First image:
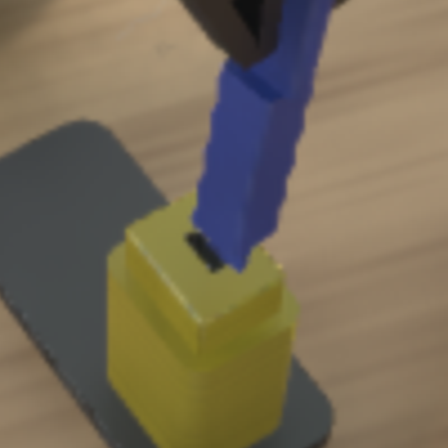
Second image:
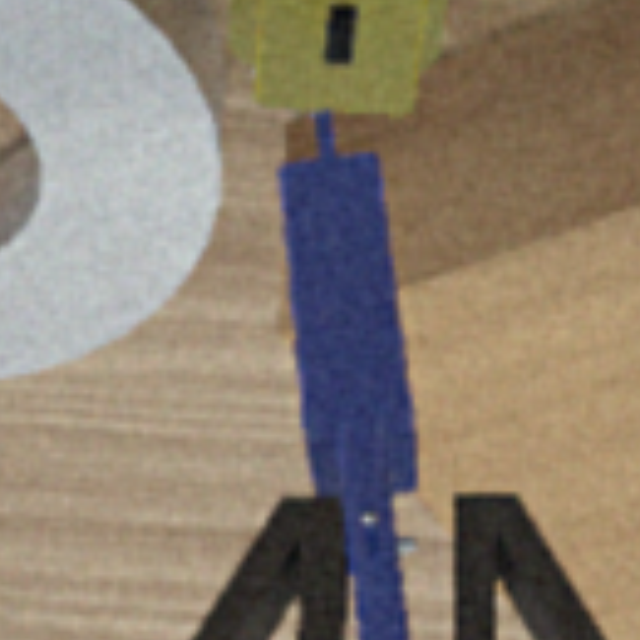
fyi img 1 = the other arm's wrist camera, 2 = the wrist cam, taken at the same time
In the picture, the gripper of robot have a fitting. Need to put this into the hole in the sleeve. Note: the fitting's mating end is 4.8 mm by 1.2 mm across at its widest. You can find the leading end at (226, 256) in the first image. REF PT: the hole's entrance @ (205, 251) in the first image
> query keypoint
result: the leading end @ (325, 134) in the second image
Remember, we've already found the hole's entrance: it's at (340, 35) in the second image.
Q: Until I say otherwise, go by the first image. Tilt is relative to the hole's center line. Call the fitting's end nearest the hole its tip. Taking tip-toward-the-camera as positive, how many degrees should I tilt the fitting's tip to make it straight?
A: -3 degrees

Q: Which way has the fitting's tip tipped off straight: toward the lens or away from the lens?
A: Toward the lens, by 3°.

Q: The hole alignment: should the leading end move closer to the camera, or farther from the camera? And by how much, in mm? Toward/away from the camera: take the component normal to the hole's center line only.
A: 4 mm farther

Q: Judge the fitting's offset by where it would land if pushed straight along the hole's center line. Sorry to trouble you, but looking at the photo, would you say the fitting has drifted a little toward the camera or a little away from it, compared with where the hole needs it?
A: toward

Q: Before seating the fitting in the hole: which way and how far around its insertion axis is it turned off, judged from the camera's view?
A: counterclockwise 9°

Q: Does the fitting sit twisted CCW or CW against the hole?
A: It sits twisted 9° CCW.

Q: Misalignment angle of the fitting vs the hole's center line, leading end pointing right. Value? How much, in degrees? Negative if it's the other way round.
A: -4

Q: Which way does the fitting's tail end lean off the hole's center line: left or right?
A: right

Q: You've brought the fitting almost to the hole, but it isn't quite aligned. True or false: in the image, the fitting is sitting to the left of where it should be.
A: False

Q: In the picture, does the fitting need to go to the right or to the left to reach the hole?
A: It needs to go to the left.

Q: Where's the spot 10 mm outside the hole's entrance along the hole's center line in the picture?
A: (209, 195)

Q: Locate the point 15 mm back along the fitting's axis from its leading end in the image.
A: (248, 162)

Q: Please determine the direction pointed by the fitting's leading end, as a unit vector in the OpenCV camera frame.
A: [-0.06, 0.54, 0.84]

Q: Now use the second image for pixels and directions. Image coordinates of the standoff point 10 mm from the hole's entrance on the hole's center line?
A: (339, 138)

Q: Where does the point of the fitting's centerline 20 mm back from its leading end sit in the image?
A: (351, 362)

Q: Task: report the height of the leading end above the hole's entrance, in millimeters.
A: 5

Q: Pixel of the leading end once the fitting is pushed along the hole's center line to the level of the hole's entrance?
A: (325, 83)

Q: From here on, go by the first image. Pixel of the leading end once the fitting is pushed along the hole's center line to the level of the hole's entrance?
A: (224, 283)
